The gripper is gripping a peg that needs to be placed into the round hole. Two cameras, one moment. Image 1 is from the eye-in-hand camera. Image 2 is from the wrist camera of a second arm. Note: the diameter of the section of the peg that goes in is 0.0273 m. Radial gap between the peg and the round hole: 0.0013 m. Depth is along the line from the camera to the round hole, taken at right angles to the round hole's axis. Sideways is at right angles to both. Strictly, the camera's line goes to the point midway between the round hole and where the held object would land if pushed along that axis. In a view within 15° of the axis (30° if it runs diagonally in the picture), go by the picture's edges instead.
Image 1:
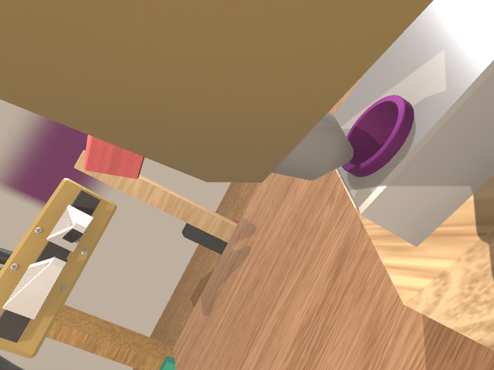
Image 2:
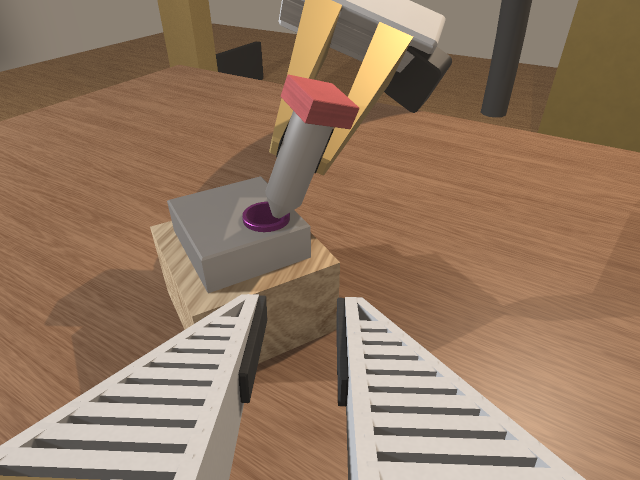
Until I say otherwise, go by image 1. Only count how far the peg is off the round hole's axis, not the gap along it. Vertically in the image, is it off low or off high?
Low

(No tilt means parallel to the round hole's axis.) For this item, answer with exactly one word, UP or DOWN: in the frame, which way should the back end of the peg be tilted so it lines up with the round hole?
UP

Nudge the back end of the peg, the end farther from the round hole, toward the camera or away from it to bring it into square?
Away from it
